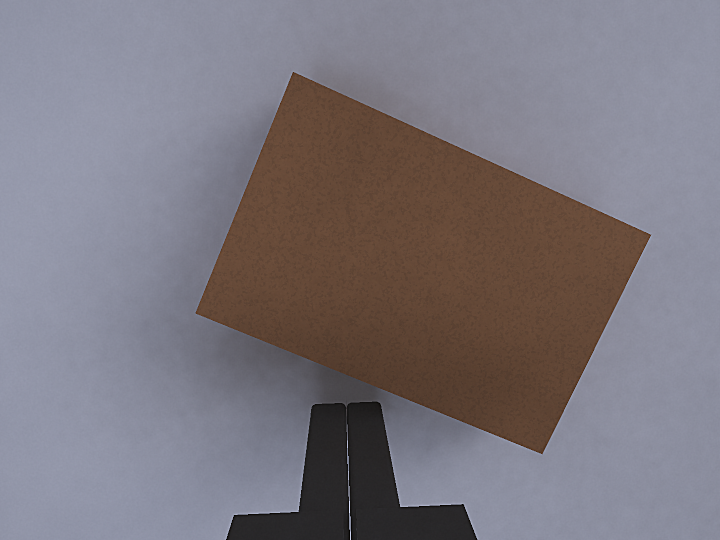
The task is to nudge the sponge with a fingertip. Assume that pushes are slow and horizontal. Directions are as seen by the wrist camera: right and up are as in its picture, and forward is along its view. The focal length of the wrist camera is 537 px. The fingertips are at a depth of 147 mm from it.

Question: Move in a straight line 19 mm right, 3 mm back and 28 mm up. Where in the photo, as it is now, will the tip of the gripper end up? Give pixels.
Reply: (417, 330)

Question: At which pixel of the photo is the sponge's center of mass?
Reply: (416, 266)

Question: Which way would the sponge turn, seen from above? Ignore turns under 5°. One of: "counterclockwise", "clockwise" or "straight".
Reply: counterclockwise

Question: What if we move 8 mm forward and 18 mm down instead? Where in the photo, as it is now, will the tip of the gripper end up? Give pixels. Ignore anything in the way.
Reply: (347, 483)
